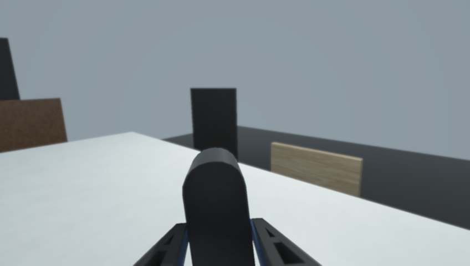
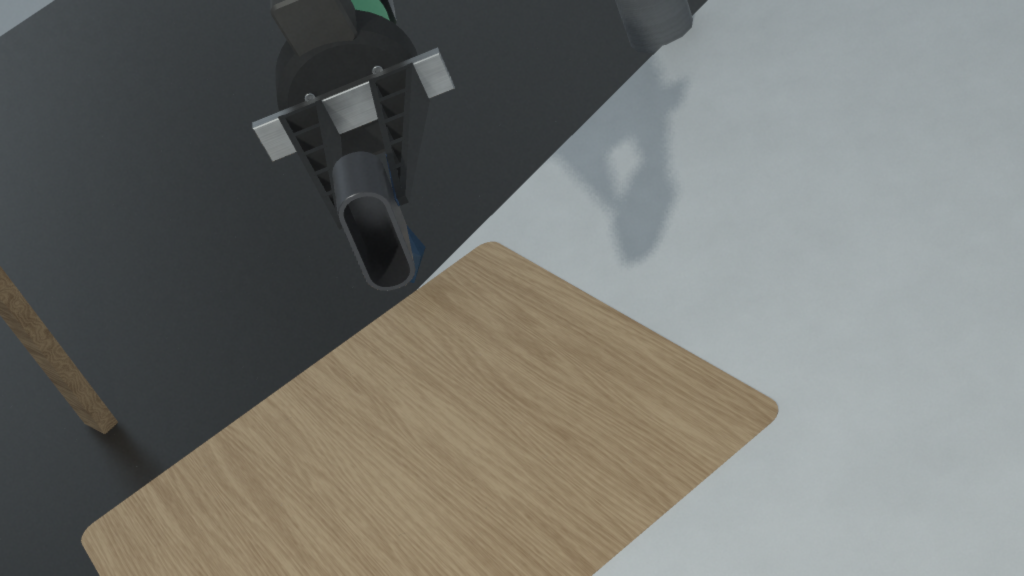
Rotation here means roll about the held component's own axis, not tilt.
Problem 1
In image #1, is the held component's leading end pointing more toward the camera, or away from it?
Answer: Away

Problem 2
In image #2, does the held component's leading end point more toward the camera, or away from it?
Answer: Toward

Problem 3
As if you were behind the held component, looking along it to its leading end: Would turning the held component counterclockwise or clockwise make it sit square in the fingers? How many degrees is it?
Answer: 4.9° clockwise

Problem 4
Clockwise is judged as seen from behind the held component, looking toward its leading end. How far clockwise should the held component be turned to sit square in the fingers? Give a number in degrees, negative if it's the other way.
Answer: 4.9

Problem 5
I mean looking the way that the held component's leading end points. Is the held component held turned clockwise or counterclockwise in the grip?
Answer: Counterclockwise
